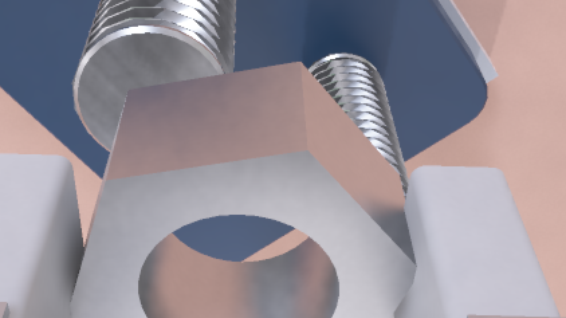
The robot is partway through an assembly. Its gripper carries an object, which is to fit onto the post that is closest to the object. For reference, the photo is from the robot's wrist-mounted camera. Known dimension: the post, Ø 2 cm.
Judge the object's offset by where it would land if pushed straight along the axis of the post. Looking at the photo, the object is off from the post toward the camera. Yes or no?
No

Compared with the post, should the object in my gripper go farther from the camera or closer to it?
It should go closer to the camera.

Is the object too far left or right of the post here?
right
